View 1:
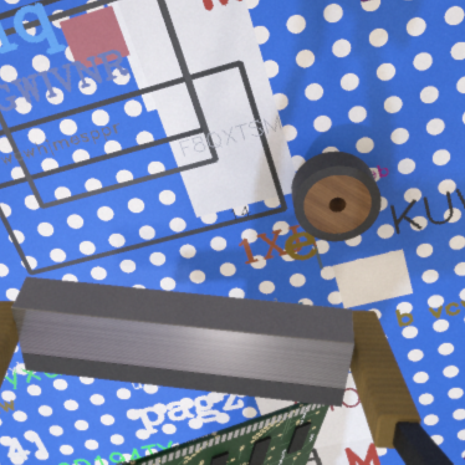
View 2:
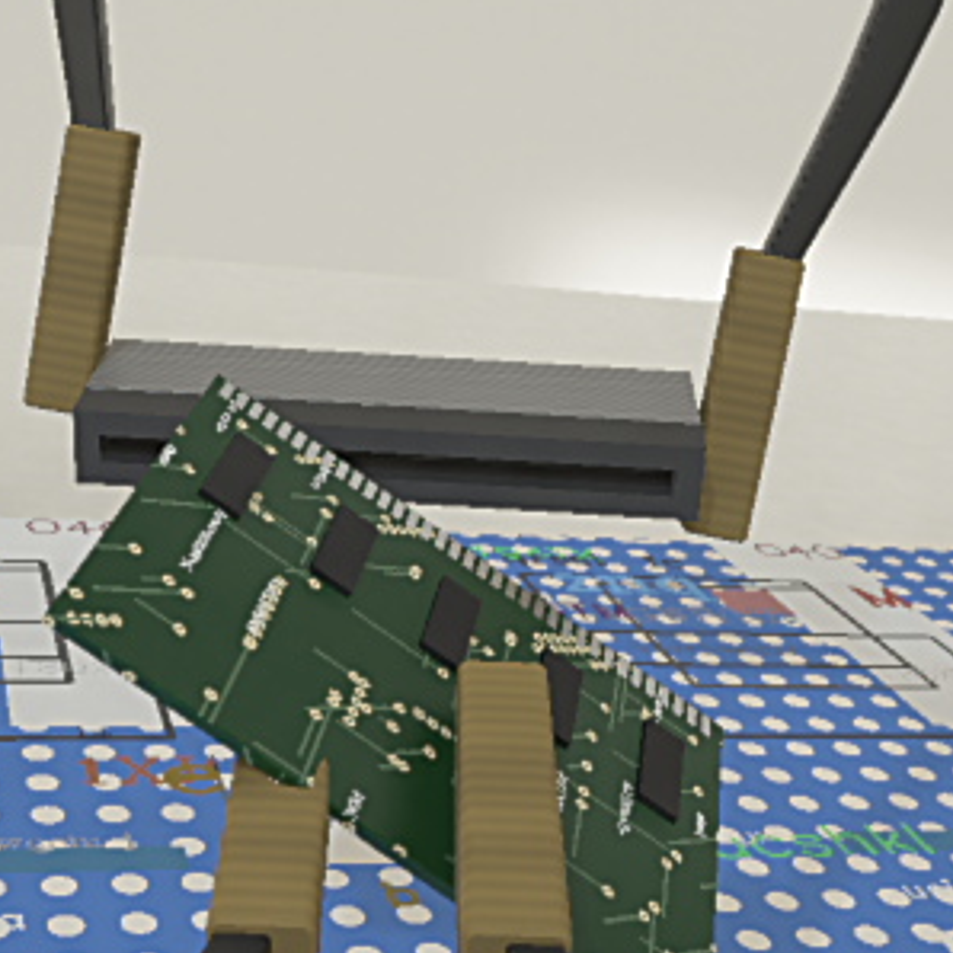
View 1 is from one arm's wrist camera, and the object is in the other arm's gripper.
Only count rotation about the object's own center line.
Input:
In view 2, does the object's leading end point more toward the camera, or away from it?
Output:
away
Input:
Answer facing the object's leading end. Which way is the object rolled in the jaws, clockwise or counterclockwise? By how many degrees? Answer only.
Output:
counterclockwise, 32°
